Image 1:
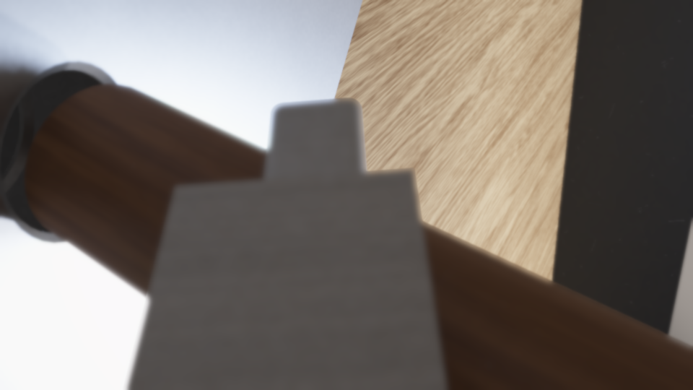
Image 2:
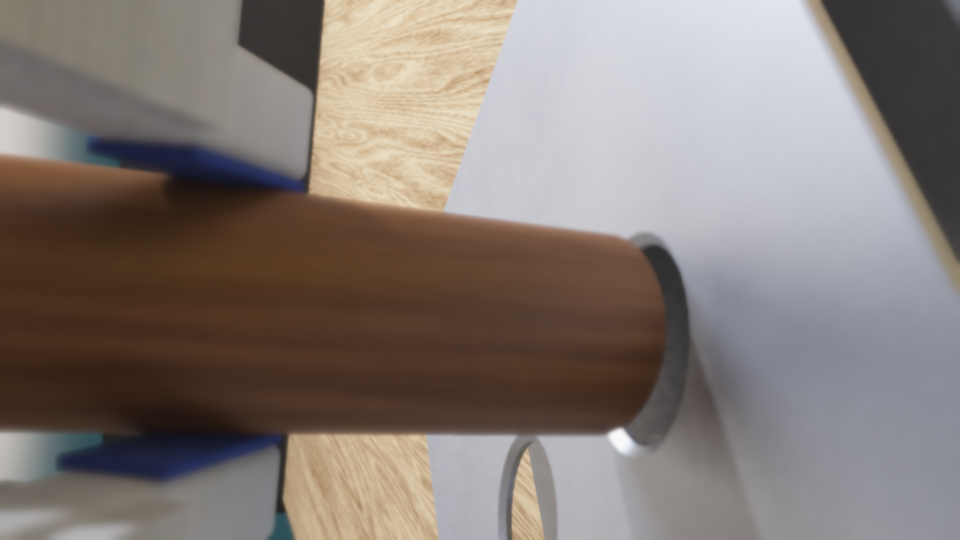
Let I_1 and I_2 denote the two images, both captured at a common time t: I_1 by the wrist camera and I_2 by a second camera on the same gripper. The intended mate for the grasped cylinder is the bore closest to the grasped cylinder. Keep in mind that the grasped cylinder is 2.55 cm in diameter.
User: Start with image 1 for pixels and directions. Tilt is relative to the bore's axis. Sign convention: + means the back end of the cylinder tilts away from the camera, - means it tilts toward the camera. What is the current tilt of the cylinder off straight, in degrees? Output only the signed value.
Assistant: -10.9

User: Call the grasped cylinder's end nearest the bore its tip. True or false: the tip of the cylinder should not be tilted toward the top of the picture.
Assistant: True

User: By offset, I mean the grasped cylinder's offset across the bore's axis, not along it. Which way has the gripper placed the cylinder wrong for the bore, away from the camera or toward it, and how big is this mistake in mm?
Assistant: Away from the camera, 0.9 mm.
